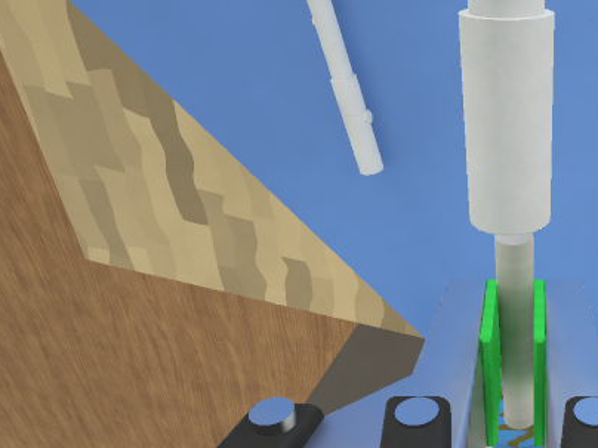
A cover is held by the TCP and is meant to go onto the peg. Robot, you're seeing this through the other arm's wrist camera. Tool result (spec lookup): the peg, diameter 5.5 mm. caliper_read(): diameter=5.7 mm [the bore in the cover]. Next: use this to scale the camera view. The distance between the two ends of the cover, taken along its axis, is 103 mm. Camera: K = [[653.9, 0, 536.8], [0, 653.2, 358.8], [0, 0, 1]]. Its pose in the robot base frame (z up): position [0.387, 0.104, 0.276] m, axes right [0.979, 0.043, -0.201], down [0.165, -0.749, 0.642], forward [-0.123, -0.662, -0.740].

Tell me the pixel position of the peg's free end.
(513, 234)
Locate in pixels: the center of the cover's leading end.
(510, 219)
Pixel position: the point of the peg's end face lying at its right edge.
(533, 234)
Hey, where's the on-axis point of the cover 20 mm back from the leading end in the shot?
(507, 55)
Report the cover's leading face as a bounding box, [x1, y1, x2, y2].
[470, 204, 549, 236]
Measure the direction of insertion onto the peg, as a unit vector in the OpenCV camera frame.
[0.01, 0.75, 0.66]
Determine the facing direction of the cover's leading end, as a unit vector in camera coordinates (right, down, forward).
[-0.01, 0.82, 0.58]
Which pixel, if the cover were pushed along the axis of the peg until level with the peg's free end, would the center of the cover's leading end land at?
(511, 247)
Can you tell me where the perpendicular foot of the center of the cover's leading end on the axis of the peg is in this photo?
(512, 207)
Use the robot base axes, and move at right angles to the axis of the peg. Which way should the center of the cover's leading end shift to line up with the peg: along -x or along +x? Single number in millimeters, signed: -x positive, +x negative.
0.4
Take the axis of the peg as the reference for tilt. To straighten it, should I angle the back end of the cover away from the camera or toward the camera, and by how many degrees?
Toward the camera, 5.9 degrees
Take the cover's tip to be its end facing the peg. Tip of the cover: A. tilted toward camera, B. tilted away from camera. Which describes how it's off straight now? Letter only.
A
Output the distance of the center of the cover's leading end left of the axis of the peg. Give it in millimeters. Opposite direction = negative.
0.4
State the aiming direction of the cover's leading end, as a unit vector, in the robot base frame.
[0.06, -0.99, 0.10]
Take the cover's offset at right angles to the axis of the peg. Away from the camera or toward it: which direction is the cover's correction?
Away from the camera.
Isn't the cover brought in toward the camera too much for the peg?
Yes
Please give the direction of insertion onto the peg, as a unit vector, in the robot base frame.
[0.05, -1.00, 0.00]
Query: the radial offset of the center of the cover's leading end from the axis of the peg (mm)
3.3 mm
